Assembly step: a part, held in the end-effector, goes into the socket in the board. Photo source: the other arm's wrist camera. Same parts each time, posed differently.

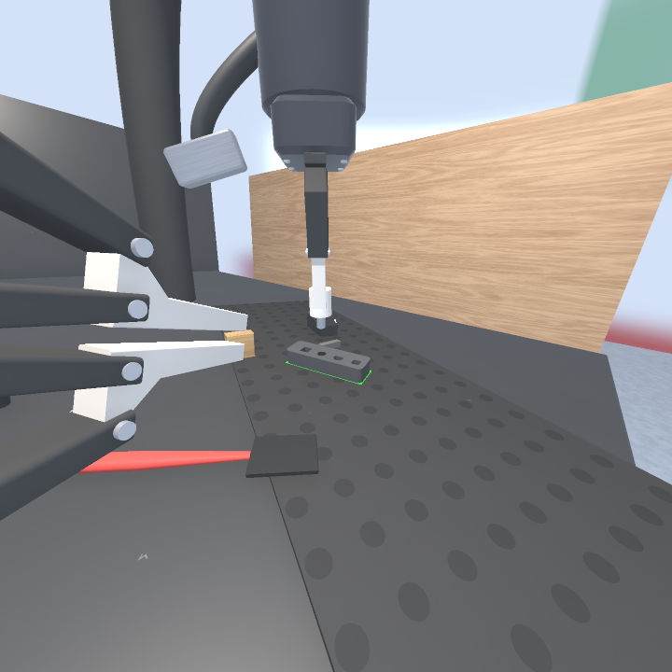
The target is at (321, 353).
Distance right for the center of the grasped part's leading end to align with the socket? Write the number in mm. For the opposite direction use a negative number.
0.0
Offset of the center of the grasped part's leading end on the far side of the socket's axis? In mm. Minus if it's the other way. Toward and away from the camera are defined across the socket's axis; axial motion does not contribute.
0.0
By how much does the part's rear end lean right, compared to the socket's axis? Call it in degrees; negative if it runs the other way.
0.0

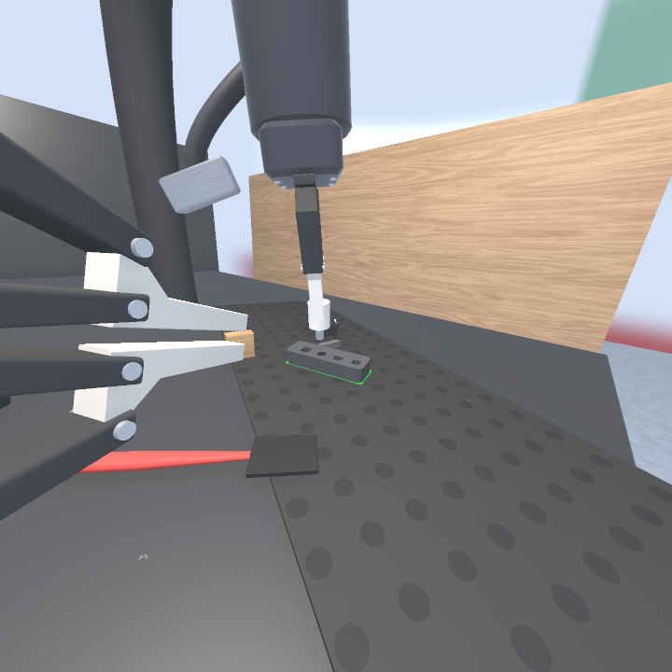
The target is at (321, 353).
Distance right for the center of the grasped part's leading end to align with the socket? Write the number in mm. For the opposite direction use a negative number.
1.5
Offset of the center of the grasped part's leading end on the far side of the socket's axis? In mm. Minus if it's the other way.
0.3
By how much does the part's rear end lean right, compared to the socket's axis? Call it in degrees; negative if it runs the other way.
-0.1

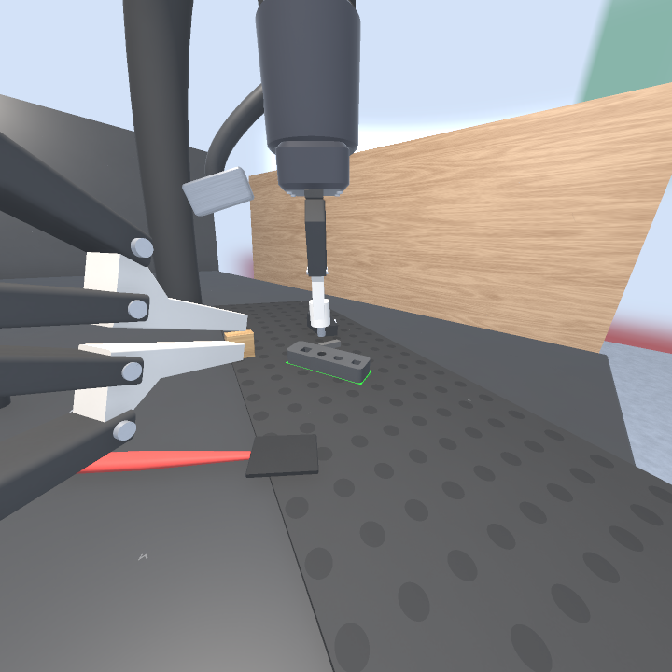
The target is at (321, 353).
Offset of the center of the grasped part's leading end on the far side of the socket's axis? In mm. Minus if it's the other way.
20.5
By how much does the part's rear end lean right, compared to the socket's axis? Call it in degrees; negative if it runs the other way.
-2.4
